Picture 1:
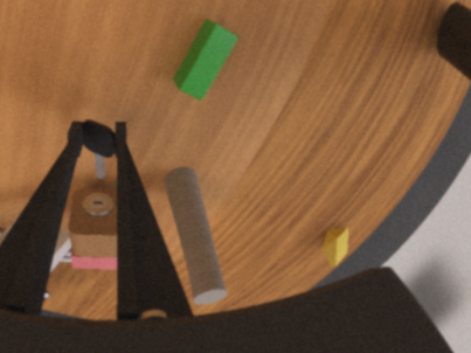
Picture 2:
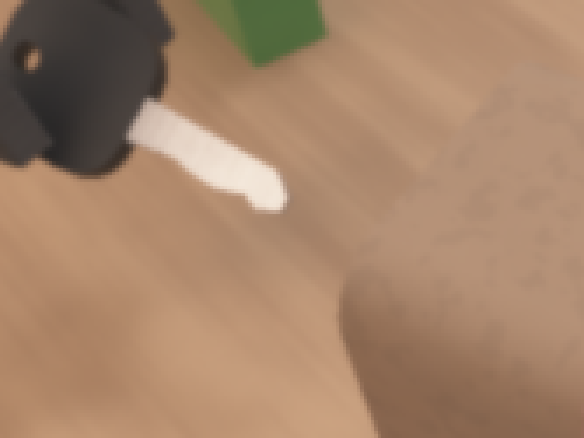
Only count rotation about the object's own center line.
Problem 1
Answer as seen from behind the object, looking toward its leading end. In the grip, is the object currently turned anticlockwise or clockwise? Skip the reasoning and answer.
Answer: clockwise

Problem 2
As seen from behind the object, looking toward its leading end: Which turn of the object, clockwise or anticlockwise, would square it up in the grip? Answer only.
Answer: anticlockwise

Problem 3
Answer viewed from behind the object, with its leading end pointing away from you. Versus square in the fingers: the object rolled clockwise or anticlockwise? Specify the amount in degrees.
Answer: clockwise, 30°
